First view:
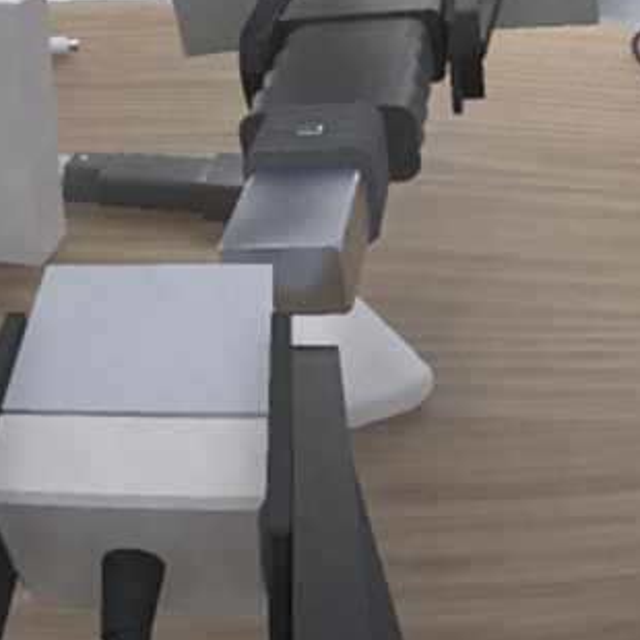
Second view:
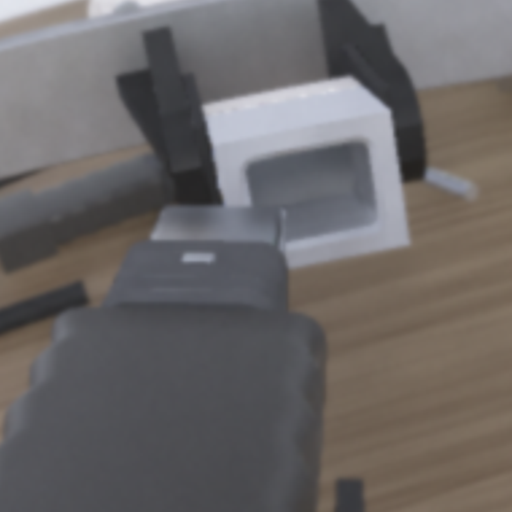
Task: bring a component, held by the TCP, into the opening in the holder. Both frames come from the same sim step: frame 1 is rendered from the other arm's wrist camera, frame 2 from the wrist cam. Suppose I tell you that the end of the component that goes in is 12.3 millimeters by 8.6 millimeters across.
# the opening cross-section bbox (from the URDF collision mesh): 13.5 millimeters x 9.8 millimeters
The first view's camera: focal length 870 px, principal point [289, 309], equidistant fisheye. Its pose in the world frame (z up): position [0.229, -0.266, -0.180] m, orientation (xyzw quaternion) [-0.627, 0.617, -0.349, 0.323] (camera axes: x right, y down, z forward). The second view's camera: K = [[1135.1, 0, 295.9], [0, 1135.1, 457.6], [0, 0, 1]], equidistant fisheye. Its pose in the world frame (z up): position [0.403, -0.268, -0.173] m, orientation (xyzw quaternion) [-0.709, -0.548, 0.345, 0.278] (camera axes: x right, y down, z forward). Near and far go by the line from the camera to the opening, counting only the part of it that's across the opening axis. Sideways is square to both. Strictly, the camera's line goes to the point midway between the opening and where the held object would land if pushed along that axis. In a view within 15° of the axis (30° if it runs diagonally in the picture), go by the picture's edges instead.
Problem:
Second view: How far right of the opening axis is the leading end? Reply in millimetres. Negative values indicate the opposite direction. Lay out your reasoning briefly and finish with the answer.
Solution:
Leading end at [225, 243], opening at [314, 195]
Gap along the axis ≈ 7.9 mm
Pushed straight in, it lands at [219, 222]
Its miss has a component of 97.4 px left
Scale that way ≈ 9.35 px/mm
Offset = 97.4 / 9.35 = 10.4 mm
Final answer: -10.4
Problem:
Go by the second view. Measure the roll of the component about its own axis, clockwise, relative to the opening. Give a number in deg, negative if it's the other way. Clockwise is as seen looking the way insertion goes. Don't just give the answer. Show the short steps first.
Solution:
Across its leading end, its midline runs from [168, 243] to [283, 245]
Matched to the opening, that would run from [169, 252] to [282, 235]
So it's rolled about 10° clockwise
Final answer: +10
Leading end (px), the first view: [284, 282]
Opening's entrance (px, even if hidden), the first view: [166, 332]
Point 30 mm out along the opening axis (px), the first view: [194, 154]
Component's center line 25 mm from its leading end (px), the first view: [326, 156]
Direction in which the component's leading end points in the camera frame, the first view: [-0.19, 0.62, -0.76]
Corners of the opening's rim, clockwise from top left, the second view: [243, 164], [368, 140], [381, 225], [260, 250]
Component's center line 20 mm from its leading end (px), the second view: [199, 329]
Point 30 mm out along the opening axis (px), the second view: [367, 287]
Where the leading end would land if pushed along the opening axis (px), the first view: [283, 339]
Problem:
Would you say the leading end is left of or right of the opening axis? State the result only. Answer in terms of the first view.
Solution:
Right
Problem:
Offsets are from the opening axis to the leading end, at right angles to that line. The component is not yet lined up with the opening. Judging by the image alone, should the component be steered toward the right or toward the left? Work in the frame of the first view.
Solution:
Toward the left
